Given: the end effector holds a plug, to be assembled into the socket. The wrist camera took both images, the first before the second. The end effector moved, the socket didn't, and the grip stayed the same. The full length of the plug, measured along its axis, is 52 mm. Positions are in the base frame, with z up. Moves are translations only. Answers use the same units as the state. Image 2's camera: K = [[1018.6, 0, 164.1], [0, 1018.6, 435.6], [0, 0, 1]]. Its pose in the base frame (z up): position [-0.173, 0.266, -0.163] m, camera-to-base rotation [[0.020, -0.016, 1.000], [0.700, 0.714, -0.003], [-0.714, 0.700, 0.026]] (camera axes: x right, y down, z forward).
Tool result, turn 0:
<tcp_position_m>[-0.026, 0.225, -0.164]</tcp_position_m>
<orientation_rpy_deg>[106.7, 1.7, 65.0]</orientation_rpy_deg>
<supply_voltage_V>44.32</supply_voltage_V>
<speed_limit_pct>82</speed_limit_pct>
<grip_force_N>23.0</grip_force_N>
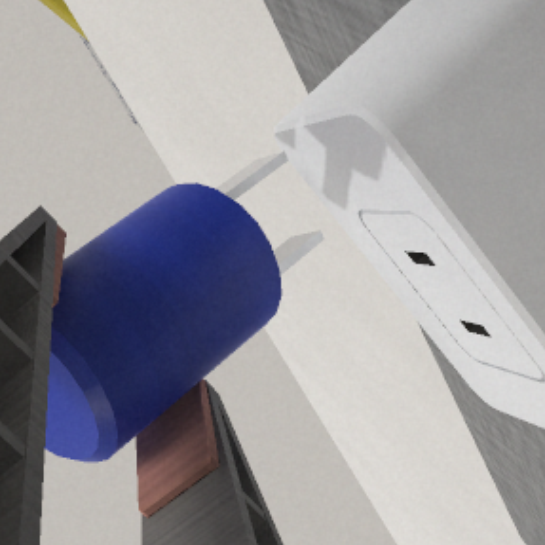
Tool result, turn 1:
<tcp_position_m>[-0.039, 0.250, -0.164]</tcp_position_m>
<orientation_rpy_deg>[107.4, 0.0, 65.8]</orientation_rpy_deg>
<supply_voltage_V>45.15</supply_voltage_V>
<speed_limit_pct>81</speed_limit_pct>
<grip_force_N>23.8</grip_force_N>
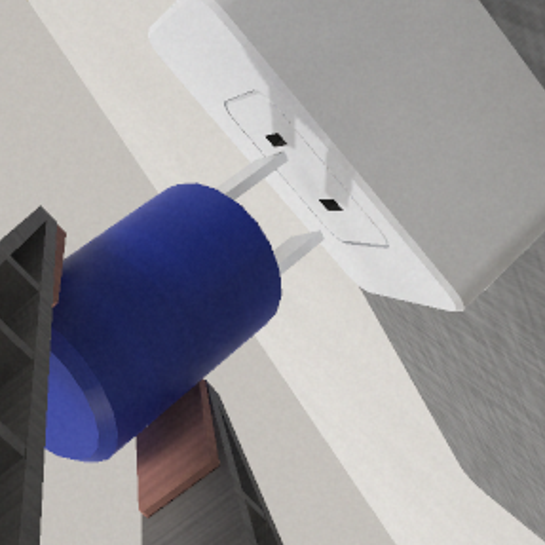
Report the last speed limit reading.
81%
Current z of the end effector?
-0.164 m
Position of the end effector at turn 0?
[-0.026, 0.225, -0.164]
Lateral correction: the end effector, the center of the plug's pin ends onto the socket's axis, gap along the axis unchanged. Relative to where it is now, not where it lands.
[0.000, -0.001, 0.000]
